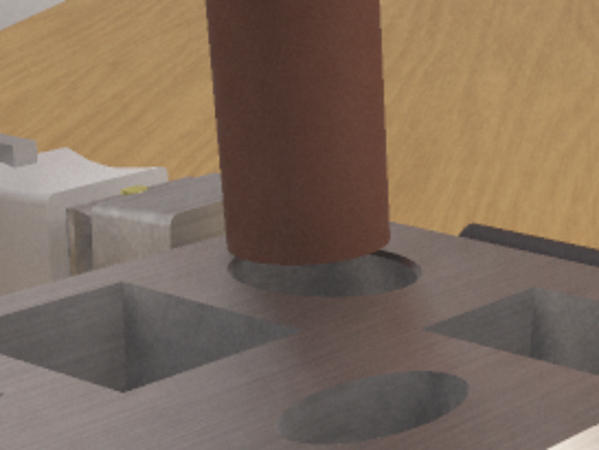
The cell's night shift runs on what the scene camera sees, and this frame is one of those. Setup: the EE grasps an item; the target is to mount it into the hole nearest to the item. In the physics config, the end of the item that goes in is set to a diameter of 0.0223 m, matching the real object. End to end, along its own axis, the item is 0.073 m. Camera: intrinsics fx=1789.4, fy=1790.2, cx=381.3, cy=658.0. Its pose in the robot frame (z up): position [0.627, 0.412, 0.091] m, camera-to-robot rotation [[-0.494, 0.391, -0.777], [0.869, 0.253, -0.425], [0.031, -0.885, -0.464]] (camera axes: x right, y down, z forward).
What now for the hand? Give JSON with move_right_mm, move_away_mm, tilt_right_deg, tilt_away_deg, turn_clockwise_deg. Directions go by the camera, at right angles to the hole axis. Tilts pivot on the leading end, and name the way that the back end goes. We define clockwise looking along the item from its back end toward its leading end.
{"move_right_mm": 2.2, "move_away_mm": -9.8, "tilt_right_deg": 4, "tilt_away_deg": 1, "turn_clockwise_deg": 0}

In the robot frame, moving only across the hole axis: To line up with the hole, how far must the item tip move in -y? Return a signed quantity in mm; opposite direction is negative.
-7.0

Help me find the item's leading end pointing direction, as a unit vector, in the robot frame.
[-0.05, 0.06, -1.00]

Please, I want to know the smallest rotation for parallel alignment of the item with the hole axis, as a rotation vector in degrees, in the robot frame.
[-3, -3, 0]

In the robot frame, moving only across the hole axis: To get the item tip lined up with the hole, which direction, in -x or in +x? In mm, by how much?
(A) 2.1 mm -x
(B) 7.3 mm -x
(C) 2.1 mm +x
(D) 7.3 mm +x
D
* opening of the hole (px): (324, 269)
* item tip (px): (308, 241)
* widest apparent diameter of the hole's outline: 184 px
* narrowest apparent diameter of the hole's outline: 50 px
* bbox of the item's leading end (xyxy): [227, 219, 390, 265]
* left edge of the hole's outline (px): (232, 267)
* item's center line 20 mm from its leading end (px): (298, 90)
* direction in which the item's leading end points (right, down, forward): [0.05, 0.88, 0.48]
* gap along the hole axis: 1.0 mm
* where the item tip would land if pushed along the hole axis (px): (308, 249)
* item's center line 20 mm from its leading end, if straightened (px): (310, 90)
